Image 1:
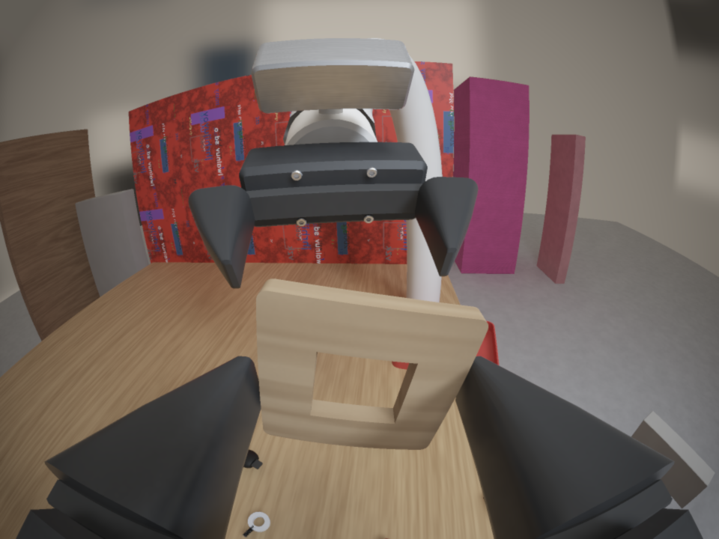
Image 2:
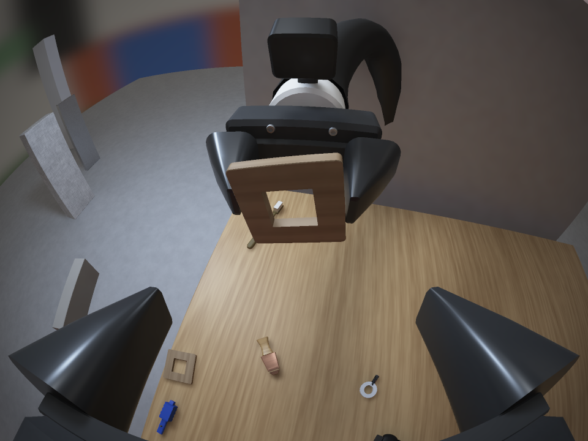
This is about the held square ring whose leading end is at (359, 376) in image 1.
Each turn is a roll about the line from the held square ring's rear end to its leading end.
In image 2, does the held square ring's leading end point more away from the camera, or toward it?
toward

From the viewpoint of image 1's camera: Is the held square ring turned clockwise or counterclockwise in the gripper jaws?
clockwise

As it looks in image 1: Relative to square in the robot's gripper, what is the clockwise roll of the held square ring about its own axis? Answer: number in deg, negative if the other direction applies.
9.2

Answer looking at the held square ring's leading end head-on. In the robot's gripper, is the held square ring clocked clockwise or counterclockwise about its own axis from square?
counterclockwise
